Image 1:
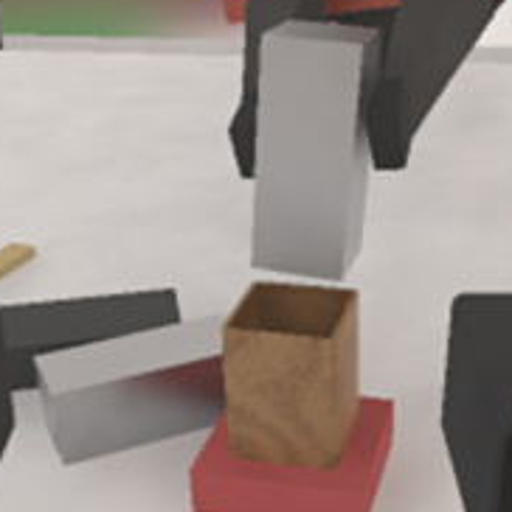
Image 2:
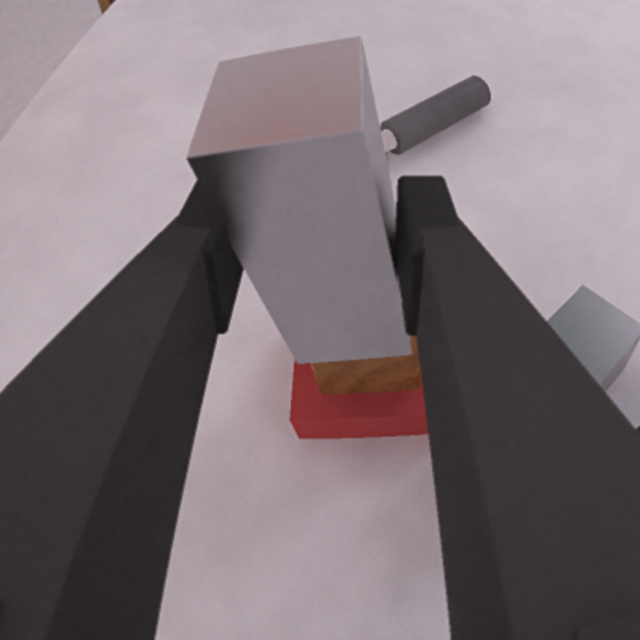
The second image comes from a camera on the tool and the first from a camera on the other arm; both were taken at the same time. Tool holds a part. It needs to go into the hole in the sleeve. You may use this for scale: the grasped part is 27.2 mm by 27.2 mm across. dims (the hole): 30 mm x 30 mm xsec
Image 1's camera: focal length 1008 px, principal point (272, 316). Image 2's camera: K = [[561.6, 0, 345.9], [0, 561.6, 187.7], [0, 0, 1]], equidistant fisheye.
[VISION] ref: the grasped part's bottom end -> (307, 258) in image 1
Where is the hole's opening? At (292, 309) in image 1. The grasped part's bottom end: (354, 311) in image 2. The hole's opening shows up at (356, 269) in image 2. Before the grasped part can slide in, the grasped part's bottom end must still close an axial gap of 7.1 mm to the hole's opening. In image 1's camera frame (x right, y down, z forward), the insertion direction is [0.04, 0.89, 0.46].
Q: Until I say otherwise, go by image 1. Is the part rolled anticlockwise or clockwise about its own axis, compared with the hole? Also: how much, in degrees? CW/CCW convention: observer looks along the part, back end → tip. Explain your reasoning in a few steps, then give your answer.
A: Across its tip, its midline runs from (264, 251) to (351, 265)
Matched to the hole, that would run from (264, 252) to (351, 265)
So it's rolled about 0°
Answer: 0 degrees

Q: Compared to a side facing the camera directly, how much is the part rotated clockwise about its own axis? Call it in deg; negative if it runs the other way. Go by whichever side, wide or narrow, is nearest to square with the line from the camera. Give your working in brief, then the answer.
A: Across its tip, its midline runs from (264, 251) to (351, 265)
Square to the camera, that would run from (262, 255) to (352, 261)
So it's rolled about 13° clockwise
Answer: 13

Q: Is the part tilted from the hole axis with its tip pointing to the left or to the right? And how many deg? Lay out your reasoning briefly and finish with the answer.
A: Tip at (307, 258)
50 mm back along its center line: (319, 93)
If it were straight, that would be at (303, 94)
The difference has a component of 16.1 px to the right
At about 3.6 px/mm, that's 16.1 / 3.6 = 4.5 mm
Its back end leans asin(4.5 / 50) = 5° that way, so its tip points to the left
Answer: Left, 5 degrees

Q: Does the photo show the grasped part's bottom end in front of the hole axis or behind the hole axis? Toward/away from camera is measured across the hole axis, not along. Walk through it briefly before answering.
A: Image 1: tip at (307, 258), hole at (292, 309)
Image 2: tip at (354, 311), hole at (356, 269)
Let g be the gap along the axis, d the offset away from image 1's camera, and s the offset to the right in image 1
s ≈ 4.9 mm
In image 1 it looks 15.0 mm out along the axis: 0.89 g + 0.45 d = 15.0
In image 2 it looks -10.4 mm out along the axis: 0.65 g - 0.75 d - 0.11 s = -10.4
Solving: g = 7.1 mm, d = 19.3 mm
Answer: Behind

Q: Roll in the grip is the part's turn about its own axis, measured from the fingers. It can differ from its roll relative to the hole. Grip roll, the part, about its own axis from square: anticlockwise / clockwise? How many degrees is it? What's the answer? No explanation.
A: Clockwise, 1 degree

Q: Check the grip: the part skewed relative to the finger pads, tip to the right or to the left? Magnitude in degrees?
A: Left, 11 degrees

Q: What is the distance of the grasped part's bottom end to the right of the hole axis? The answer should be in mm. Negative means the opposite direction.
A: 4.9

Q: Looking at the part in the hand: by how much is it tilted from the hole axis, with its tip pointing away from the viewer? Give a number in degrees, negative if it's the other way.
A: -2

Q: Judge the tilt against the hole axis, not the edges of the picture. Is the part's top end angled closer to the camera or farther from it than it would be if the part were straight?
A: It's angled farther from the camera.
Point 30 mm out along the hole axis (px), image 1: (288, 211)
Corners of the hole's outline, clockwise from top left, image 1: (257, 282), (354, 291), (331, 338), (226, 328)
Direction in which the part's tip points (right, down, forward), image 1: [-0.05, 0.90, 0.43]
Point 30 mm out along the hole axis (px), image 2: (343, 189)
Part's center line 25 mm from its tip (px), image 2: (333, 249)
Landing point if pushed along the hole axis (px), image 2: (357, 327)
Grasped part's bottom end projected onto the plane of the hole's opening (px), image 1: (308, 280)
